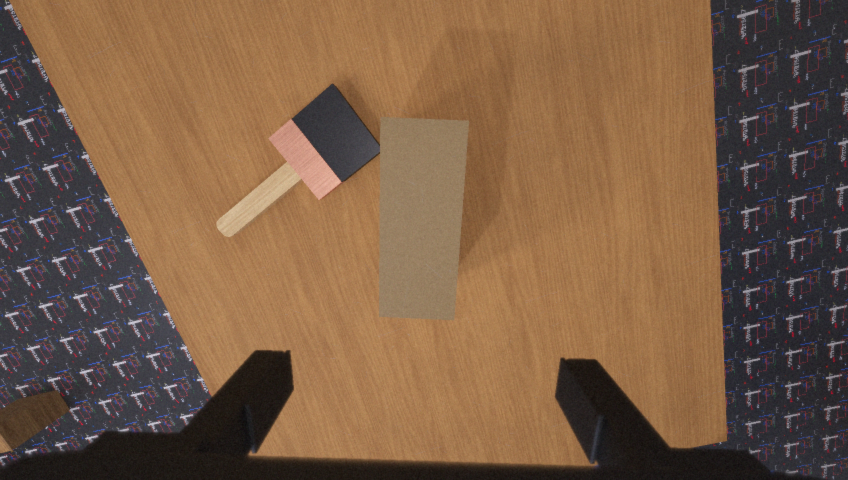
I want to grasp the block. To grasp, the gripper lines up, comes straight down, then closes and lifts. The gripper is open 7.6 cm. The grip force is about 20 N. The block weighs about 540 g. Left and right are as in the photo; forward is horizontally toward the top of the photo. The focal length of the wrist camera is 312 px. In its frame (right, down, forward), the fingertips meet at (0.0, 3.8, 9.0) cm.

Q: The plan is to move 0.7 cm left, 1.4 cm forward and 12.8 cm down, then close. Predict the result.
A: The fingers miss it, and close on air.

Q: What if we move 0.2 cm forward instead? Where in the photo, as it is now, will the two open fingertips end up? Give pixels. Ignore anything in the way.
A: (291, 363) and (557, 370)

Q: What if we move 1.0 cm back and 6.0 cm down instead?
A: (347, 306) and (505, 310)

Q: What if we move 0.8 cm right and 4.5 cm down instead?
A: (355, 301) and (534, 306)

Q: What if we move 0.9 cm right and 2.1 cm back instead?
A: (328, 429) and (579, 436)

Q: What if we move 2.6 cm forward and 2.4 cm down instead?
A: (314, 258) and (537, 263)

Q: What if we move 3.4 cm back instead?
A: (303, 462) and (545, 469)

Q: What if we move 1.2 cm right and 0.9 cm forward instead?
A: (330, 342) and (602, 349)

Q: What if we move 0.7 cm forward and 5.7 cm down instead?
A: (343, 276) and (509, 280)
